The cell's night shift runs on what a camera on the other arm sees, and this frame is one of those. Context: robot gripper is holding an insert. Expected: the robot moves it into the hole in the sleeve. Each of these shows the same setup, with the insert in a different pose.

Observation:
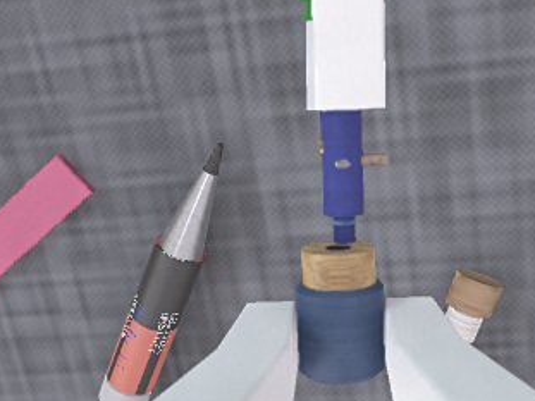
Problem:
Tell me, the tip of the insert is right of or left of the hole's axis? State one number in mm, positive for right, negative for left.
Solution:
1
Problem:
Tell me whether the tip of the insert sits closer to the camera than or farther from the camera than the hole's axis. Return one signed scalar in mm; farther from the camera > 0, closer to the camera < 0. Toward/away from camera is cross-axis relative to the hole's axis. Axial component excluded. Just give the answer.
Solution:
4
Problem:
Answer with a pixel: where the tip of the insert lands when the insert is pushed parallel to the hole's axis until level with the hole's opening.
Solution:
(344, 242)
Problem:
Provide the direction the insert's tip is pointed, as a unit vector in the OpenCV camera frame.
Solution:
[0.02, 0.98, 0.21]
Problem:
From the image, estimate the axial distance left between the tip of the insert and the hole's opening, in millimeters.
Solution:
0

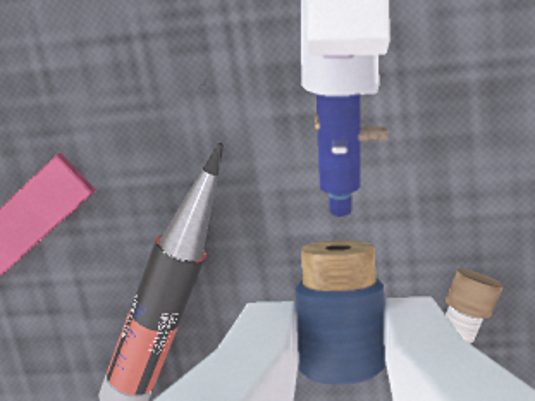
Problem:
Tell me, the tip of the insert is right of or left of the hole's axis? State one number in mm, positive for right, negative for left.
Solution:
1
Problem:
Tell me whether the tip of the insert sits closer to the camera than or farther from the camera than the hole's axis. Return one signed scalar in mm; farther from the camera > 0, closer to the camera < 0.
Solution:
3
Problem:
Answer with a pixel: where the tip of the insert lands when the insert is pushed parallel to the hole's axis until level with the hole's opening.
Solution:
(341, 244)
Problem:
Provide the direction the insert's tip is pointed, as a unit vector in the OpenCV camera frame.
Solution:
[0.00, 0.86, 0.51]
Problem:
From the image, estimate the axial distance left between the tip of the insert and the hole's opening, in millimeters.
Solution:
6
